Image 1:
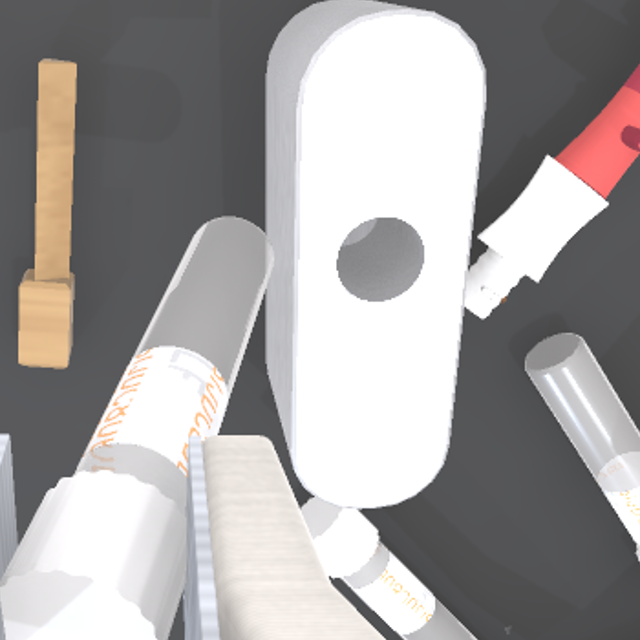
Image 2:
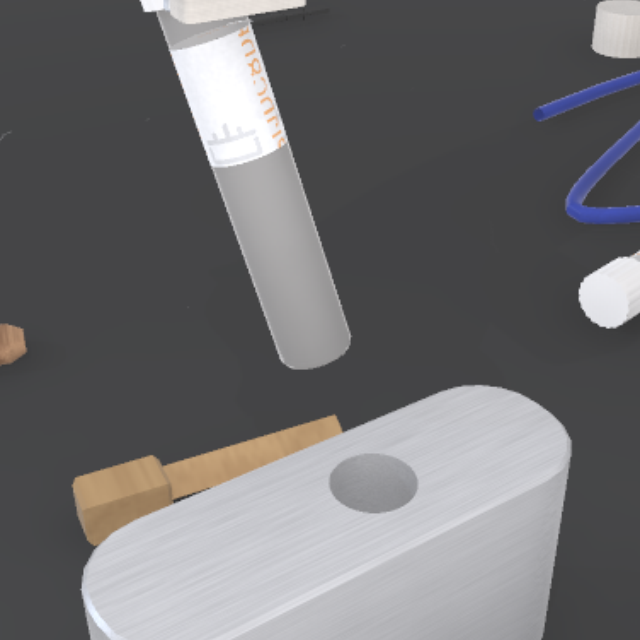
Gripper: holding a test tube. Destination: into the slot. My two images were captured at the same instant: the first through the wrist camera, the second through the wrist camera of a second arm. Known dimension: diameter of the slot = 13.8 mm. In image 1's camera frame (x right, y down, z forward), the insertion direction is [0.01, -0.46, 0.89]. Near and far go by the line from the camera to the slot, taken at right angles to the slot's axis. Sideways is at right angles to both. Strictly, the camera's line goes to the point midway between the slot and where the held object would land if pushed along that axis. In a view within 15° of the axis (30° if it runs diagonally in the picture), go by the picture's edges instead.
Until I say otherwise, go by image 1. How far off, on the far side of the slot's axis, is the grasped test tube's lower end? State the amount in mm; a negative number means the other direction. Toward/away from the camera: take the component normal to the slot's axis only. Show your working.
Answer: Image 1: tip at (232, 253), slot at (380, 260)
Image 2: tip at (317, 352), slot at (373, 482)
Let g be the gap along the axis, d the offset away from image 1's camera, and s the offset to the right in image 1
s ≈ -18.9 mm
In image 1 it looks -13.8 mm out along the axis: 0.36 g + 0.92 d + 0.16 s = -13.8
In image 2 it looks 21.3 mm out along the axis: 0.75 g - 0.59 d - 0.3 s = 21.3
Solving: g = 8.9 mm, d = -15.2 mm
Final answer: -15.2
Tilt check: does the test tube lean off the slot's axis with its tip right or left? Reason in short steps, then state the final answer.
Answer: Tip at (232, 253)
50 mm back along its center line: (144, 466)
If it were straight, that would be at (269, 398)
The difference has a component of 148.3 px left
At about 9.66 px/mm, that's 148.3 / 9.66 = 15.4 mm
Its tail end leans asin(15.4 / 50) = 18° that way, so its tip points right
Final answer: right
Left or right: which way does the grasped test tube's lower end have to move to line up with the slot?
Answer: right
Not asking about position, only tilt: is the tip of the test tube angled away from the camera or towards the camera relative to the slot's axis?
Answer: towards
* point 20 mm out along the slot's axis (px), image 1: (412, 302)
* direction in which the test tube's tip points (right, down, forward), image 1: [0.26, -0.60, 0.75]
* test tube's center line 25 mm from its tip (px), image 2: (271, 216)
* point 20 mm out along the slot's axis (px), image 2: (375, 376)
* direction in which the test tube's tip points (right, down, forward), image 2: [0.29, 0.87, 0.41]
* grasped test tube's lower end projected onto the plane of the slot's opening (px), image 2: (317, 394)
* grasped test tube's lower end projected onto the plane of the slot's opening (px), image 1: (228, 237)
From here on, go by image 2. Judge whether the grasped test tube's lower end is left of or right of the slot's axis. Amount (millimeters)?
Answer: 9.1 mm left
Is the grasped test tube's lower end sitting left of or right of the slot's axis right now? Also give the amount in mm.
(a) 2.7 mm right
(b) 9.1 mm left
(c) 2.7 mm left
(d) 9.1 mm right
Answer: b
